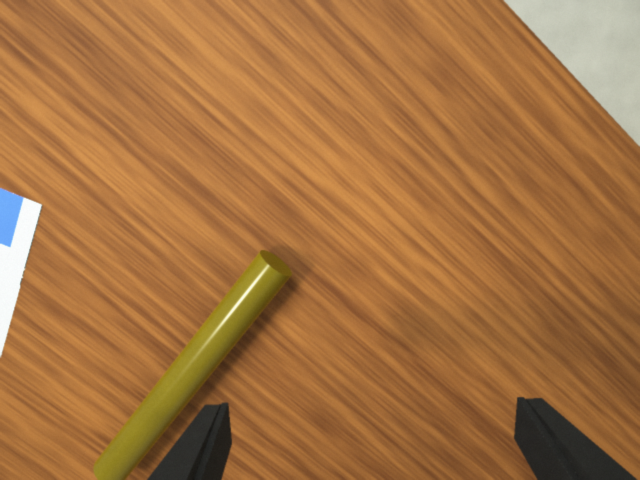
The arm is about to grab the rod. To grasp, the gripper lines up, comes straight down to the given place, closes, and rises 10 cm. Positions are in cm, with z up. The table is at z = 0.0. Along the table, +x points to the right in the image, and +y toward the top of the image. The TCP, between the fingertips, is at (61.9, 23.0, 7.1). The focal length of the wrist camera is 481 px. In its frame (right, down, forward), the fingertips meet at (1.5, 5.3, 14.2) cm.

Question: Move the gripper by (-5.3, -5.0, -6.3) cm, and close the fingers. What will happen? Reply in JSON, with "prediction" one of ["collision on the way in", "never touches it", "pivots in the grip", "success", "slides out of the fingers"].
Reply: {"prediction": "collision on the way in"}

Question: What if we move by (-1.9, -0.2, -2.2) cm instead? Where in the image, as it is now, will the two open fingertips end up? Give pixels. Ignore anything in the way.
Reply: (187, 387) and (433, 382)

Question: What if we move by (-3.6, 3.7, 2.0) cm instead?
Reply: (57, 336) and (408, 328)

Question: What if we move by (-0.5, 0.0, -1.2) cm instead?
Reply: (221, 399) and (484, 394)

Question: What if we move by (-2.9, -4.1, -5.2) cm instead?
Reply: (190, 429) and (388, 425)

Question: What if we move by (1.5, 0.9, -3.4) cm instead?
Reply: (289, 343) and (524, 338)

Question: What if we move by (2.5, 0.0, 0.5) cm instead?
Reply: (313, 433) and (609, 428)

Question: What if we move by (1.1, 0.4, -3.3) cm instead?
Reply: (277, 357) and (511, 352)
